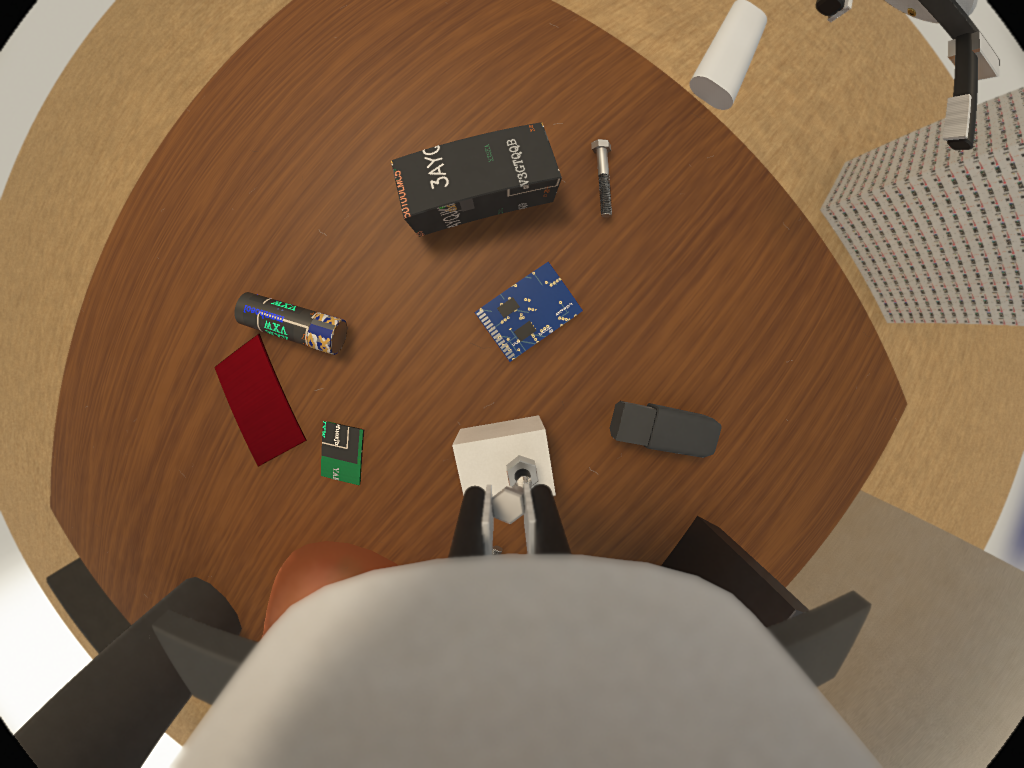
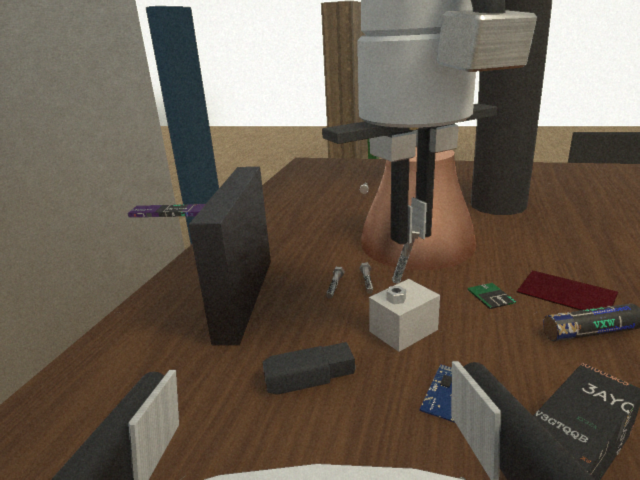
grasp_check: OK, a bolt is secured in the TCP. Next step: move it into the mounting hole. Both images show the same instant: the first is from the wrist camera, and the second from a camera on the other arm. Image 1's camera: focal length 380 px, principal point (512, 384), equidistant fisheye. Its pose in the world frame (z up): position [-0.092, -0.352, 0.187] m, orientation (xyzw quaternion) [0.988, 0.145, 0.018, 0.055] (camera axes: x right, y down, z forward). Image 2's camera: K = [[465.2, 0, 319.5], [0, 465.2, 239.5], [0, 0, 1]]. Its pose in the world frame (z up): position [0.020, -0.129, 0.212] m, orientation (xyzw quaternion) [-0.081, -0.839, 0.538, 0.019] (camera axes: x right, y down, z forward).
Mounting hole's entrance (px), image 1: (522, 476)
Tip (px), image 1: (525, 483)
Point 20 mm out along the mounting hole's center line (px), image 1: (525, 495)
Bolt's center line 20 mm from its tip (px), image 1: (518, 492)
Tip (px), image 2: (395, 280)
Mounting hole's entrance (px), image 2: (396, 290)
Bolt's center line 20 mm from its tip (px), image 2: (403, 257)
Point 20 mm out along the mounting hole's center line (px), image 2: (396, 265)
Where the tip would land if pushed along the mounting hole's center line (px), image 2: (395, 290)
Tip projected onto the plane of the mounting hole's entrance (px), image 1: (524, 476)

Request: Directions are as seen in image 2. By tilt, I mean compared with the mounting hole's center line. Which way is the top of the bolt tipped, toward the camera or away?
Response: toward

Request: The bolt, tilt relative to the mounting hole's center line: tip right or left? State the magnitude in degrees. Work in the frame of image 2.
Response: 15° left

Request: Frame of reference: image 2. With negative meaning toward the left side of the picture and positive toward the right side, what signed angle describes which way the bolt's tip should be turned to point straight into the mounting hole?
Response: +15°

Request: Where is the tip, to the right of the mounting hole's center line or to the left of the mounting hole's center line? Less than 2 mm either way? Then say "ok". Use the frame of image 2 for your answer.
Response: ok
